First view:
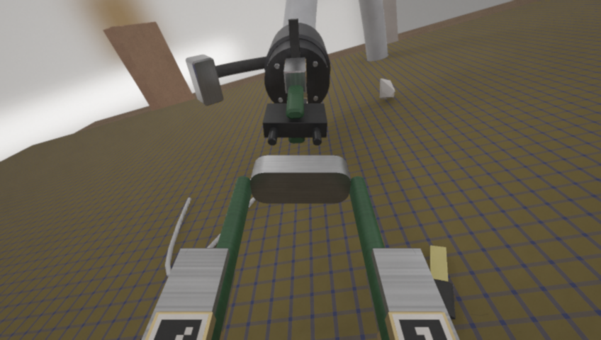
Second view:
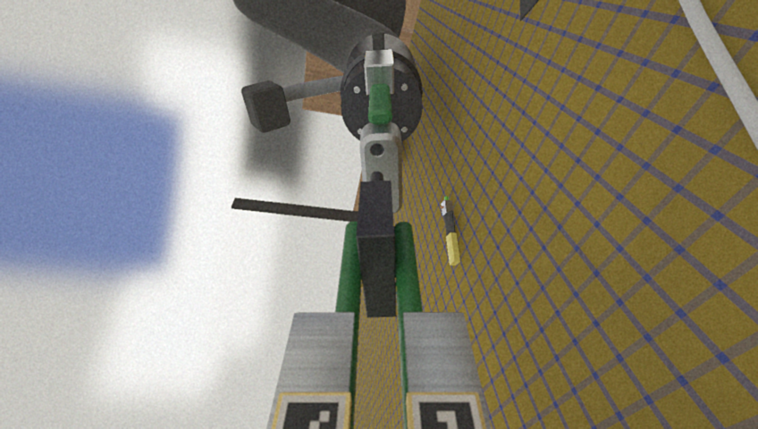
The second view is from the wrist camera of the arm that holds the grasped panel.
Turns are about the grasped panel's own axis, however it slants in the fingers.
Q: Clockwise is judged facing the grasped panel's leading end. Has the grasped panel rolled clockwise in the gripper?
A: Yes
